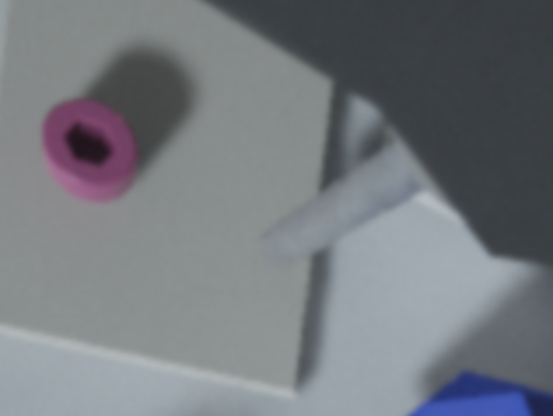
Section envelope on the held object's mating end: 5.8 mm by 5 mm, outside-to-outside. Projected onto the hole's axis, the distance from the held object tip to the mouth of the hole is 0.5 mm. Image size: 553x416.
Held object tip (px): (276, 249)
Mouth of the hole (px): (90, 142)
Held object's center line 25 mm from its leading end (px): (320, 221)
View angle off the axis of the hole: 18°
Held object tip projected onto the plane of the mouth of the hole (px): (276, 250)
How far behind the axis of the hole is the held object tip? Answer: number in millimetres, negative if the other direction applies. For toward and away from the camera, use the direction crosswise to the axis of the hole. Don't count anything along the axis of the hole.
-7.8
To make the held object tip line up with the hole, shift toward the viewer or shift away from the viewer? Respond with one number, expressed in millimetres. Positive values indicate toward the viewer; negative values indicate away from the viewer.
-7.8
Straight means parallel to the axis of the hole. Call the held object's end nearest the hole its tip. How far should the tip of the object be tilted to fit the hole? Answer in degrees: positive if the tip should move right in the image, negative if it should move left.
+8°
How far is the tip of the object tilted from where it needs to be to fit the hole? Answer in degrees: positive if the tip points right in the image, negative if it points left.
-8°
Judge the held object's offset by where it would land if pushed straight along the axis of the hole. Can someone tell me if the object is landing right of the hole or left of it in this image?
It's landing right of it.
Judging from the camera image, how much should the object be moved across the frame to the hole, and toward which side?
25.7 mm toward the left
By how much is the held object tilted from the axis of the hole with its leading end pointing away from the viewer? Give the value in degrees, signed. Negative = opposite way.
4
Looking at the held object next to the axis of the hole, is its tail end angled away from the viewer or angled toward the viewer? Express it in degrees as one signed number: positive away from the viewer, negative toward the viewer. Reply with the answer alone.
-4
